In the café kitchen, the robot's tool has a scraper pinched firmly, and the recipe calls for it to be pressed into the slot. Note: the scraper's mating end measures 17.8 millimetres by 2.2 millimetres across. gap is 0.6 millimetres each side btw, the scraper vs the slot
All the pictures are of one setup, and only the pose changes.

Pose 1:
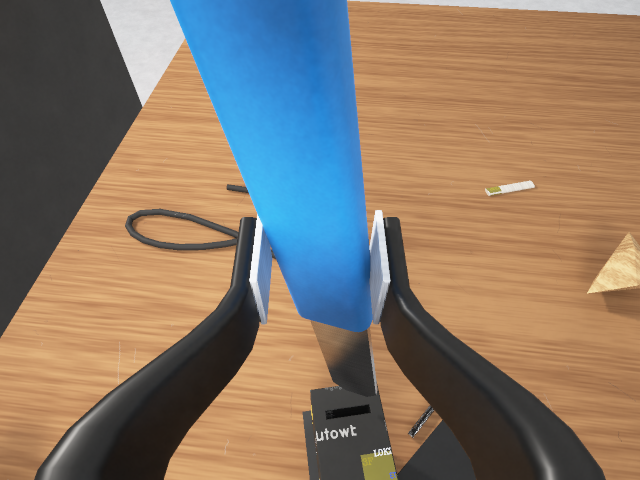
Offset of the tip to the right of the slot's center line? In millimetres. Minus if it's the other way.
1.6
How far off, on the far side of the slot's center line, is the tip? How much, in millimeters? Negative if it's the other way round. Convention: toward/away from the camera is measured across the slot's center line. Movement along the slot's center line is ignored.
5.4
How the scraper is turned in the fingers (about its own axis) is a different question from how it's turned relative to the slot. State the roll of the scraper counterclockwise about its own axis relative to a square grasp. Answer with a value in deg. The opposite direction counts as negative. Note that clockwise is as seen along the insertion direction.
-19.9
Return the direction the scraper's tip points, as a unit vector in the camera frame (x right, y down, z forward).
[0.15, 0.60, 0.79]

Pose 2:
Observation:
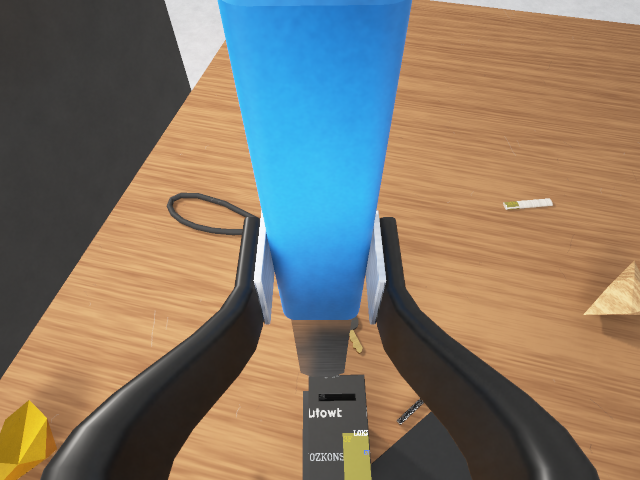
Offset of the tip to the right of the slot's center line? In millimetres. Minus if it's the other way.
-8.0
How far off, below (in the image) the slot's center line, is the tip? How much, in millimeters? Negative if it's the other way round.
1.8
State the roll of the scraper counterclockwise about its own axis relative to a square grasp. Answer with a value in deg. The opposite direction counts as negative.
0.0
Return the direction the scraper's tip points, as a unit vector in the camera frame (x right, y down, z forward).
[0.01, 0.55, 0.84]

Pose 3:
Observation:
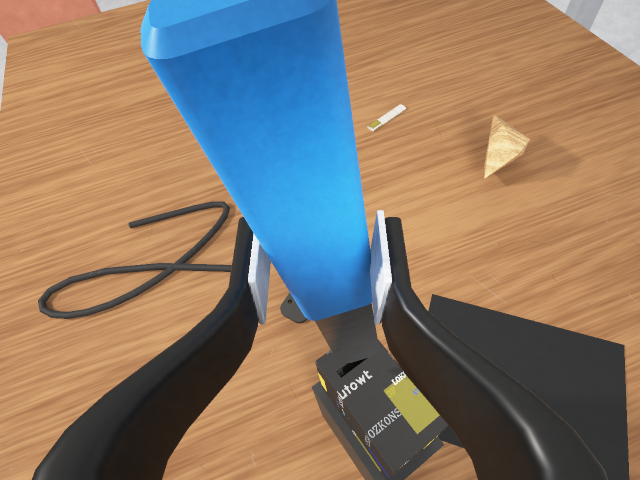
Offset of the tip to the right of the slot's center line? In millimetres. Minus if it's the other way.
1.8
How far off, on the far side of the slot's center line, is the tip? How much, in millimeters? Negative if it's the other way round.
-2.1
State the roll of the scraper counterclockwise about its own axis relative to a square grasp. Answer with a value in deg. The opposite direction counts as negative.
14.4
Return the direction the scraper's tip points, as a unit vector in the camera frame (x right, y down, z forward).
[0.17, 0.48, 0.86]

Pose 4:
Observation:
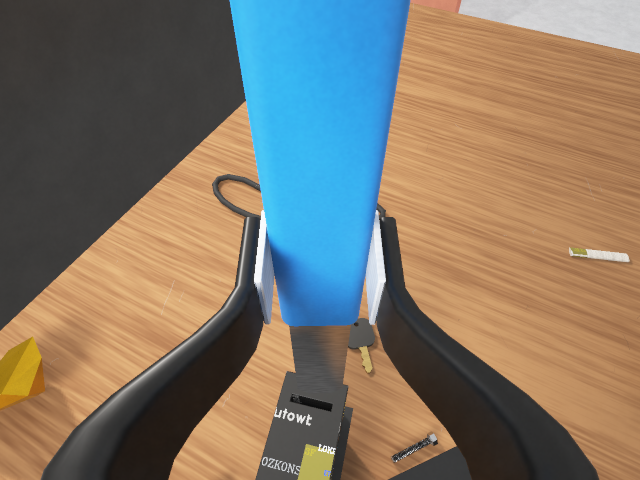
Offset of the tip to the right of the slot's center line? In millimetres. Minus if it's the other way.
3.8
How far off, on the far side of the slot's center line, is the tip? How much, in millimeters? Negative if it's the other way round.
-1.0
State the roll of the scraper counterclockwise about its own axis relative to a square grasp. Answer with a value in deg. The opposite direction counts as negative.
1.1
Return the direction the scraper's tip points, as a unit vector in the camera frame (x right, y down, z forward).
[0.00, 0.60, 0.80]

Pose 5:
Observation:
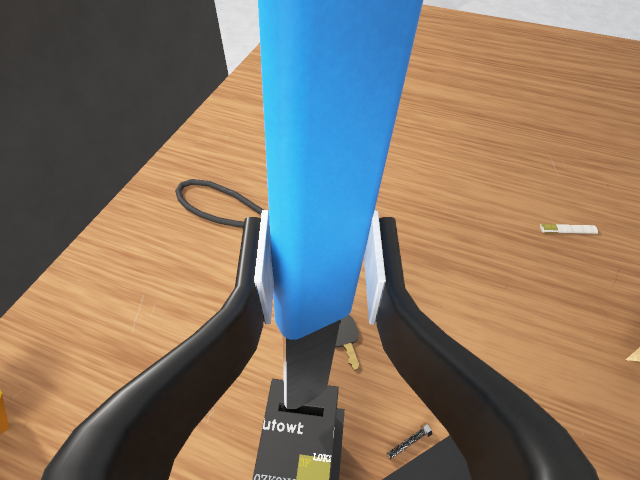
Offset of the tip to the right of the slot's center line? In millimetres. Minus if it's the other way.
1.9
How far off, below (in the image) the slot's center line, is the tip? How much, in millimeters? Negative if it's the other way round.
-0.4
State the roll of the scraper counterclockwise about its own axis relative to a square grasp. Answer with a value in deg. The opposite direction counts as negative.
28.6
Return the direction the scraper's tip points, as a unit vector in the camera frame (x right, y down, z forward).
[-0.06, 0.64, 0.77]

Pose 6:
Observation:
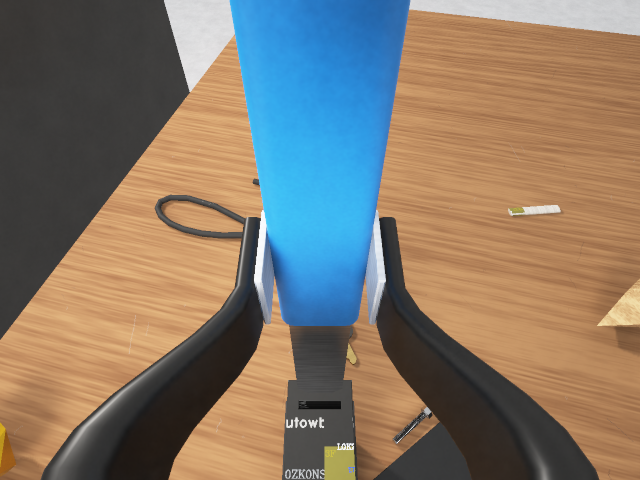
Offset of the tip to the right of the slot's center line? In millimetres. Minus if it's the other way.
0.0
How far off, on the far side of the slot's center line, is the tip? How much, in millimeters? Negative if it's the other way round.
0.0
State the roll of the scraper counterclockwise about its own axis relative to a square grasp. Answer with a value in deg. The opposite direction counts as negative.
0.0
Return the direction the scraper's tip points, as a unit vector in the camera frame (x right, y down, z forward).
[0.00, 0.60, 0.80]

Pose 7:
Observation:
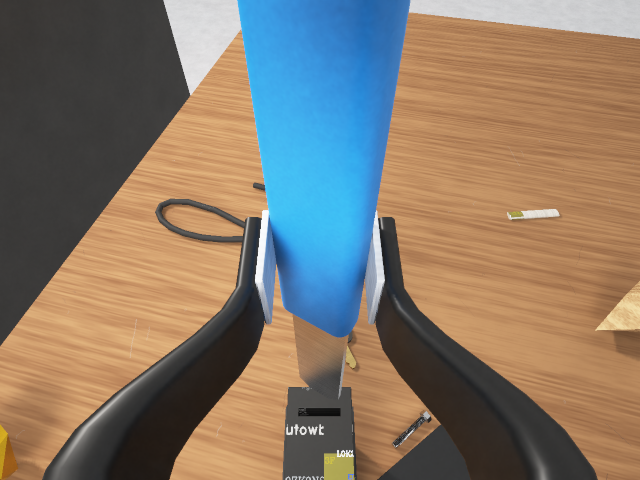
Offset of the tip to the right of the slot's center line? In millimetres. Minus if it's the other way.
0.1
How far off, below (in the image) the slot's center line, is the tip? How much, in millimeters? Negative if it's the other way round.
-2.0
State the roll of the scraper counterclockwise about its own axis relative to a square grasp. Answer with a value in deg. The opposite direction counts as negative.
-30.6
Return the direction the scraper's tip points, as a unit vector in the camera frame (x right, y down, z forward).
[0.00, 0.60, 0.80]

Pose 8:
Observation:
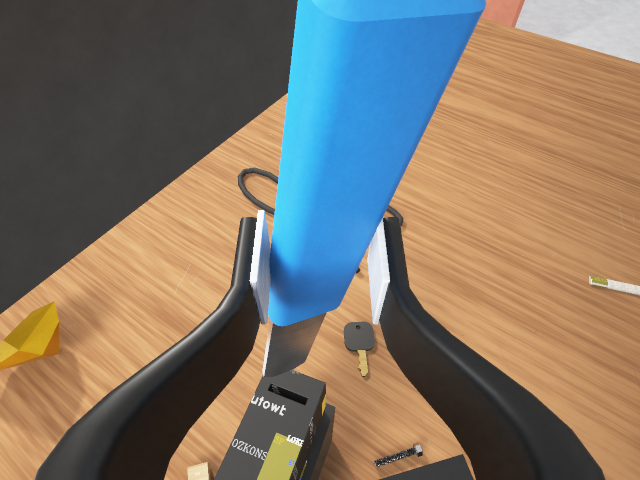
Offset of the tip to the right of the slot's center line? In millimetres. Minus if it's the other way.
-0.4
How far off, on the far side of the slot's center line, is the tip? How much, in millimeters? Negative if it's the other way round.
1.9
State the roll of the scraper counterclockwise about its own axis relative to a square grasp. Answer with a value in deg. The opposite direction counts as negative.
22.4
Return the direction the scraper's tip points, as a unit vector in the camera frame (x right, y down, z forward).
[-0.16, 0.53, 0.83]
